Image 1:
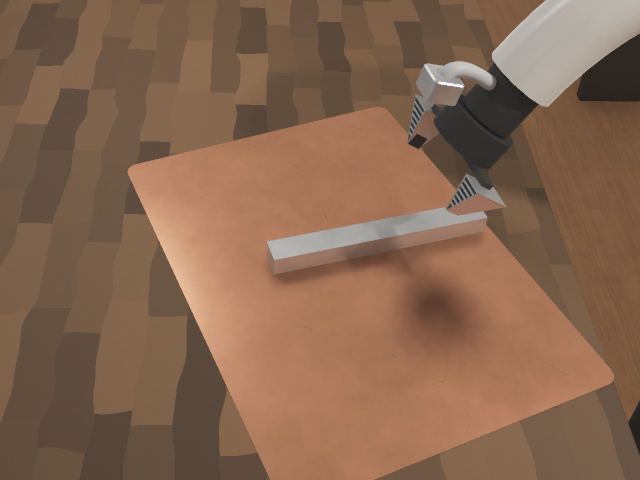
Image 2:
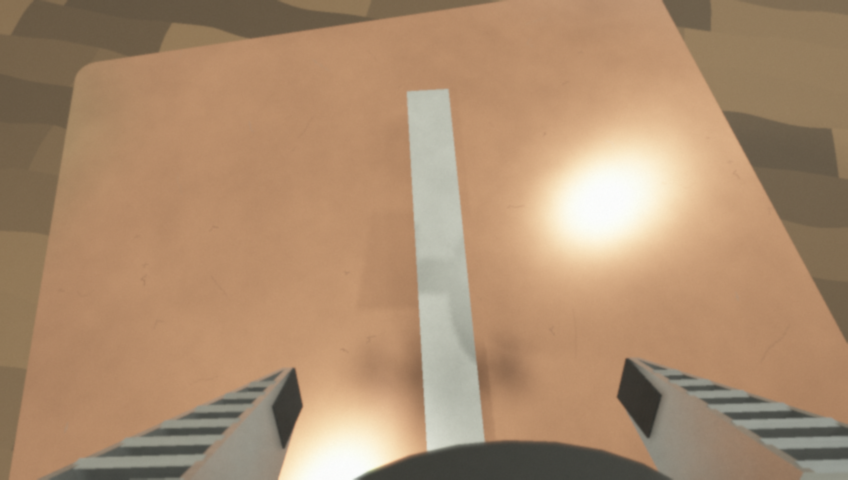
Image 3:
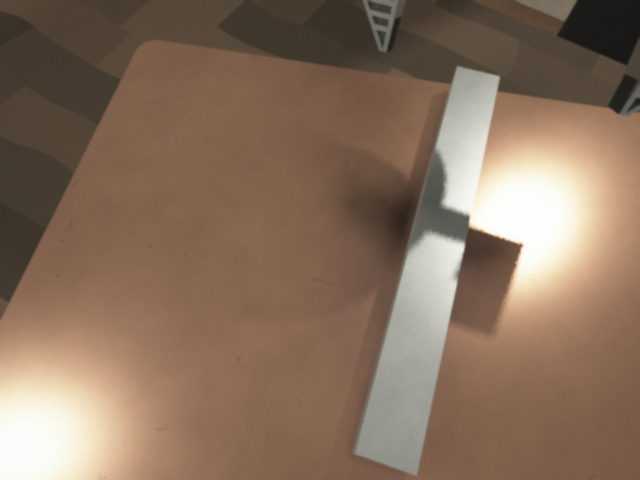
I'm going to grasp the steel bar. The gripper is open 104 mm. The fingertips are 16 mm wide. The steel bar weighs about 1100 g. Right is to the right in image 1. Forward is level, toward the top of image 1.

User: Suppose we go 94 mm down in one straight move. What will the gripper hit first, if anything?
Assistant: The table
